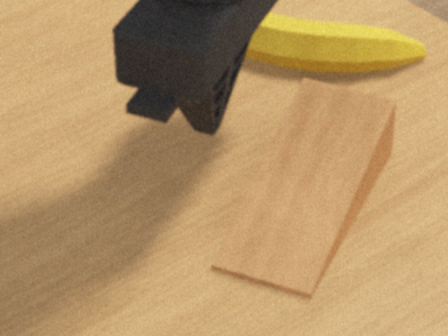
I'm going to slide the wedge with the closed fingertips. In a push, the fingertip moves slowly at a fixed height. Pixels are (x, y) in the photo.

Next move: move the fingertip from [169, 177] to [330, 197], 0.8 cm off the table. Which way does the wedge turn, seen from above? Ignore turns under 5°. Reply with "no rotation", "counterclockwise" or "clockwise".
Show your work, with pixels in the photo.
In the photo, it goes mostly right.
The center of mass is at [318, 171]. Projected to the push's height, it's at [318, 176].
The push's line passes below the center of mass.
Pushing right, below the center of mass, turns it counterclockwise.
Answer: counterclockwise
